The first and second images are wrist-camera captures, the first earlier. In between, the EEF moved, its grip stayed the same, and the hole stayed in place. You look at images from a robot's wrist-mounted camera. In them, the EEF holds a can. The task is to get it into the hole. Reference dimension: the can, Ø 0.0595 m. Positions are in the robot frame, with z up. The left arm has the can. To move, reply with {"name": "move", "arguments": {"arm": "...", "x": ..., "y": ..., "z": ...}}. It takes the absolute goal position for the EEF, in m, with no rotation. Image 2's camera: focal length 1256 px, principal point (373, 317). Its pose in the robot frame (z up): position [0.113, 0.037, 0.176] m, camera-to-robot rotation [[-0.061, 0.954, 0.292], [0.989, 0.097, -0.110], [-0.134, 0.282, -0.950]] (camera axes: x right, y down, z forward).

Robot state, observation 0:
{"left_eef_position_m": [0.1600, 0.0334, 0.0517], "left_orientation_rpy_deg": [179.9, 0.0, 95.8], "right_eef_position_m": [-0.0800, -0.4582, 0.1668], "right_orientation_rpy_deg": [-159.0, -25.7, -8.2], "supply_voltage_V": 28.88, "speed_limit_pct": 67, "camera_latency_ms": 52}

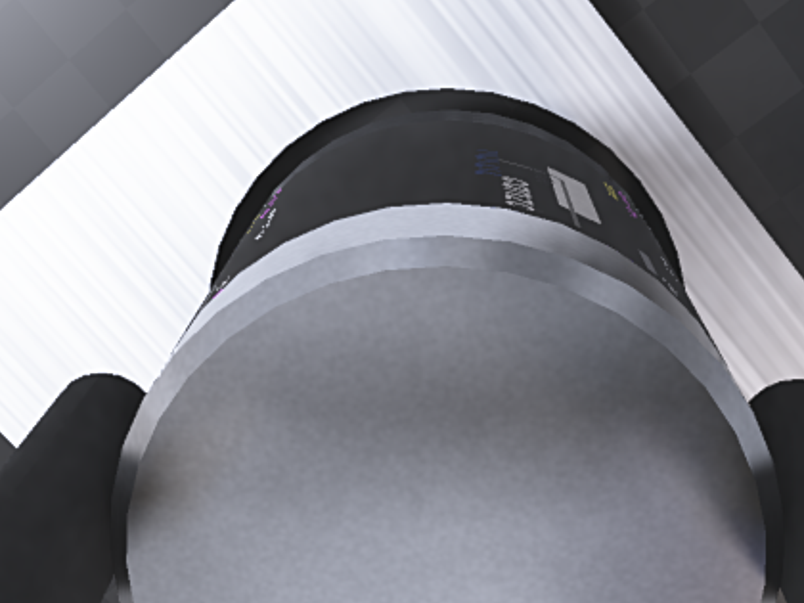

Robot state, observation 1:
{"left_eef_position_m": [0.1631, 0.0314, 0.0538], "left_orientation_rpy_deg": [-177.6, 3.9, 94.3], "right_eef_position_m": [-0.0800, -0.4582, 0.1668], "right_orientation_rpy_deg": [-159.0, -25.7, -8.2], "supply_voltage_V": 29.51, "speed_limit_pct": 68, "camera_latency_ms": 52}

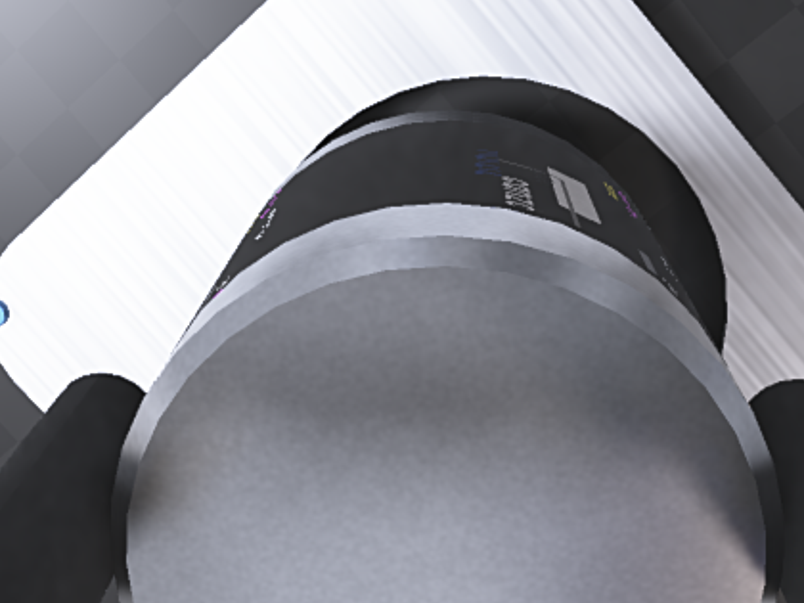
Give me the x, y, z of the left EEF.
[0.1631, 0.0314, 0.0538]
